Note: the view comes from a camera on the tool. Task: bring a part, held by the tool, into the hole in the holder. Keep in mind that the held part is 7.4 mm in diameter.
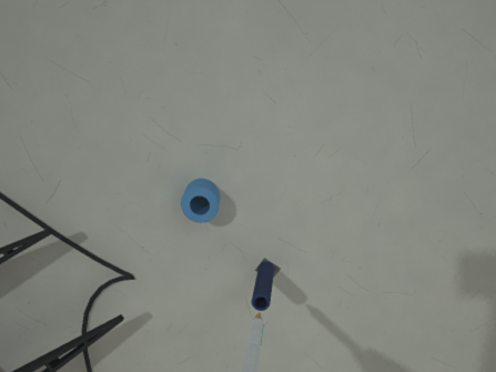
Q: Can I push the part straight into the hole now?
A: Yes. It's lined up and straight, so push it straight in.
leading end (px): (259, 311)
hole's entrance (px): (260, 302)
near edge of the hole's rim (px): (261, 296)
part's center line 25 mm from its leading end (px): (255, 331)
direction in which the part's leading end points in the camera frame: [0.00, -0.40, 0.92]
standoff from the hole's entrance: 12 mm
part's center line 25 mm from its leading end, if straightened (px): (256, 331)
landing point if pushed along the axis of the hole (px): (260, 302)
